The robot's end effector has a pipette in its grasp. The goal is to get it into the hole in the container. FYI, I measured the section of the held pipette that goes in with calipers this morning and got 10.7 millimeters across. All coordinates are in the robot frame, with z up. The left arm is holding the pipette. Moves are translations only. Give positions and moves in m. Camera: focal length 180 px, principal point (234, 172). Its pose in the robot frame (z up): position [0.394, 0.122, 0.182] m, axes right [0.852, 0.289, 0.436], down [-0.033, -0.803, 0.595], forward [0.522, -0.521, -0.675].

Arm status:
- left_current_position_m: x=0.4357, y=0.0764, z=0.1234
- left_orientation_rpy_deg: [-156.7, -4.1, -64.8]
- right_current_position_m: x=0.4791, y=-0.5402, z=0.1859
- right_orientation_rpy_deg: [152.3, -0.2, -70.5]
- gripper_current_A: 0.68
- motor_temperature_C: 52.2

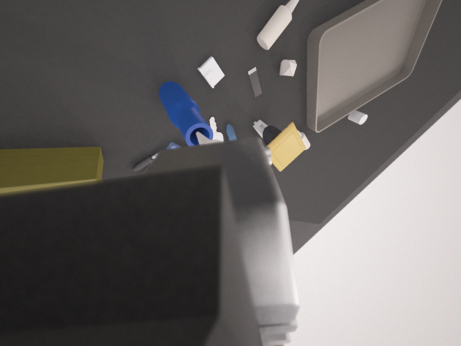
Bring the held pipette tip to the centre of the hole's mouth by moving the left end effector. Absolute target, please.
x=0.4401, y=0.0712, z=0.1177
